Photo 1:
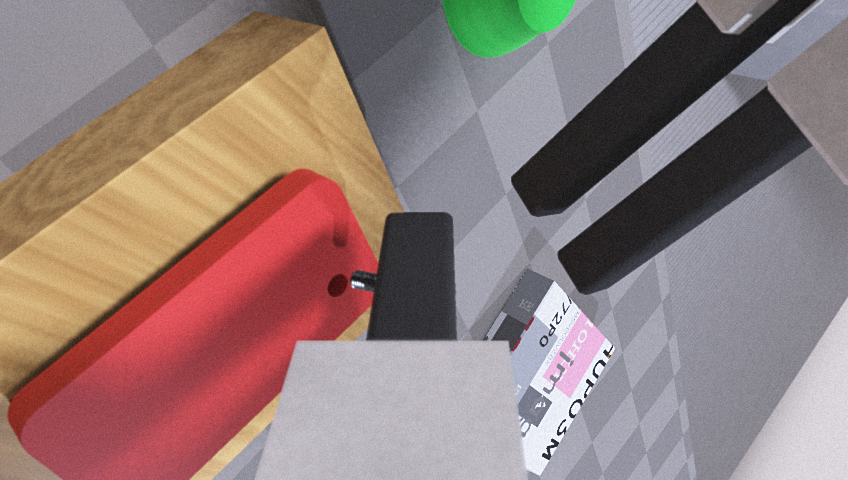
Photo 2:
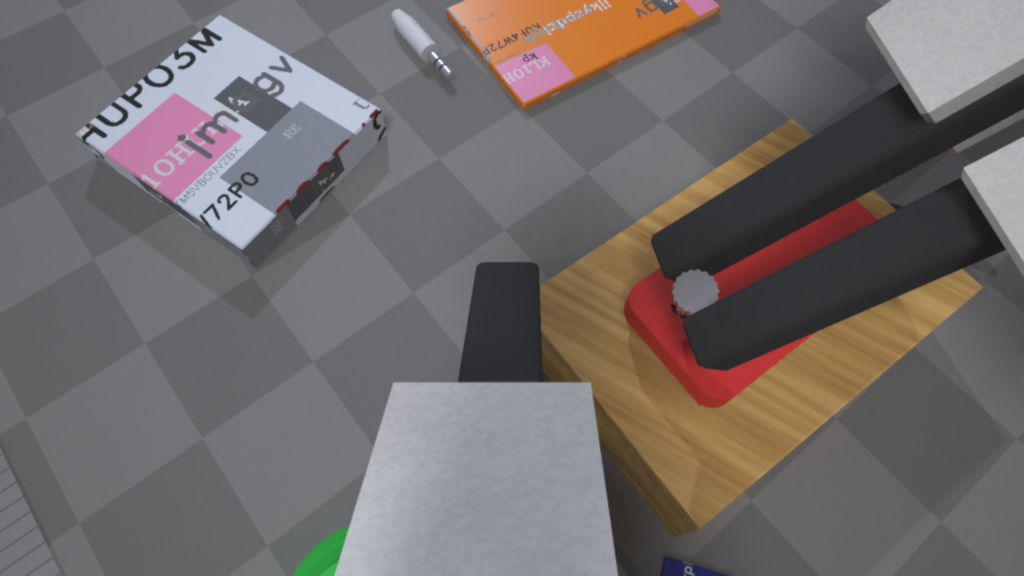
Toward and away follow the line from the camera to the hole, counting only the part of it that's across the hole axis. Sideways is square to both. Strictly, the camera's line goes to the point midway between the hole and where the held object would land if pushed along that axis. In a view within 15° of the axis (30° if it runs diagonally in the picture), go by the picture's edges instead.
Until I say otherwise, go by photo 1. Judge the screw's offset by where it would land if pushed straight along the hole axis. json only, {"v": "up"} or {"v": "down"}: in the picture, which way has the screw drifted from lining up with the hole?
{"v": "up"}
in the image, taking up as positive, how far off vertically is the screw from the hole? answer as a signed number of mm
+3.1 mm
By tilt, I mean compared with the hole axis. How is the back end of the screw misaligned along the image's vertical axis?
Tilted up
